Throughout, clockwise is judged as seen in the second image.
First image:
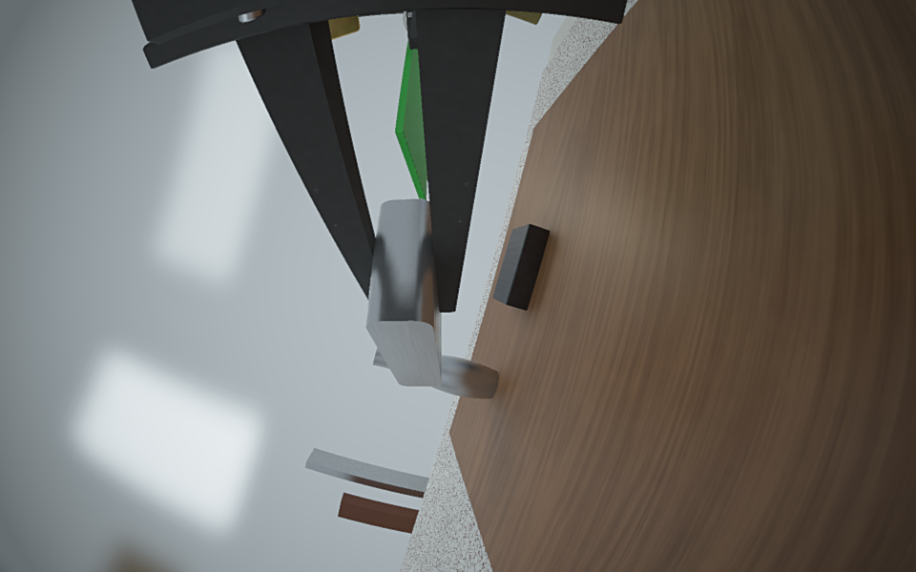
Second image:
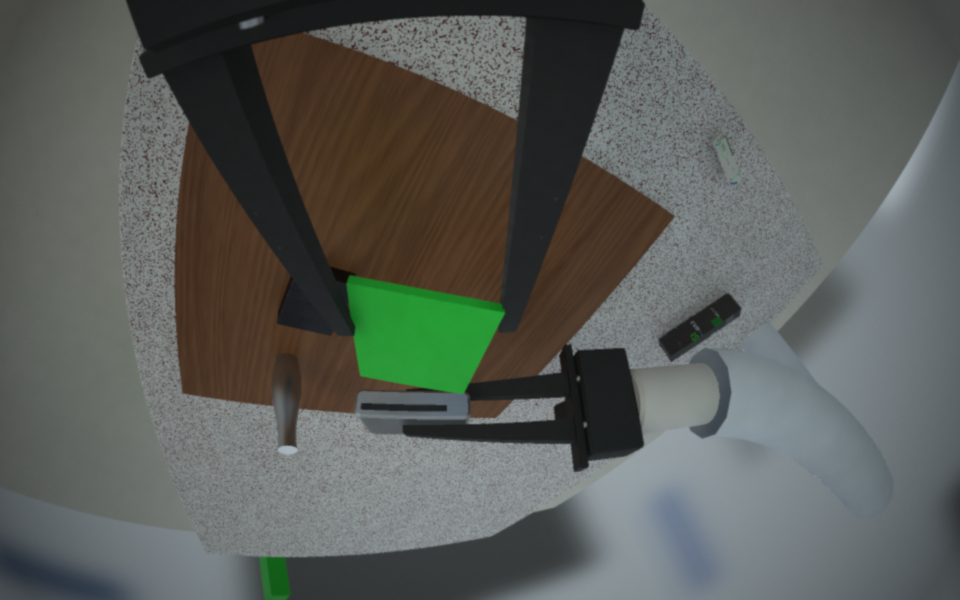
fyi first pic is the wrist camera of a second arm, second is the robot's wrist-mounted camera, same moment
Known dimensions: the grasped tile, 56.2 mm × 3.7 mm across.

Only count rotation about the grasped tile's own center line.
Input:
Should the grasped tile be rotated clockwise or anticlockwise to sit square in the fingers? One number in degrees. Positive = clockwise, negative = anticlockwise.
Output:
-7
